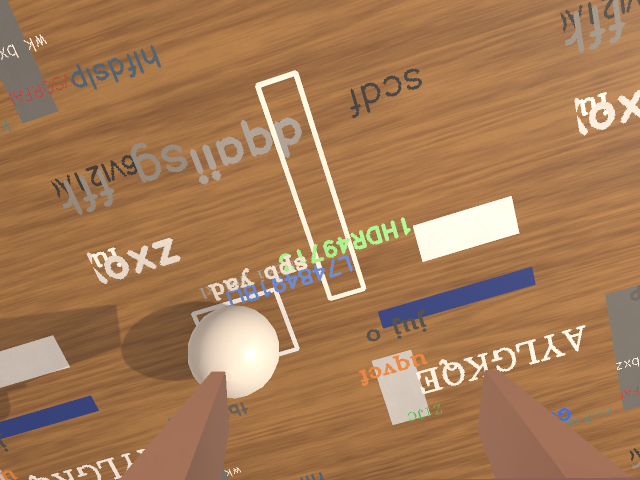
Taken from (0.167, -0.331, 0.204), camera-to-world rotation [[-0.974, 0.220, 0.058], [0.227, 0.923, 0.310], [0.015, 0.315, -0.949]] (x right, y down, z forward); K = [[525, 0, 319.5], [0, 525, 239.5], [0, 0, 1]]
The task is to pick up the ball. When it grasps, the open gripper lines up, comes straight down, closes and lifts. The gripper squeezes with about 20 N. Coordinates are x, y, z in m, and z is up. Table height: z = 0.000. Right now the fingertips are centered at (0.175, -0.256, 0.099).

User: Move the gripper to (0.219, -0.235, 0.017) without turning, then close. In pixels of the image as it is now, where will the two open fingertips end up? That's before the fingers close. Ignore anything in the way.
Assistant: (164, 342) and (314, 341)

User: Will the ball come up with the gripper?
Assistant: Yes
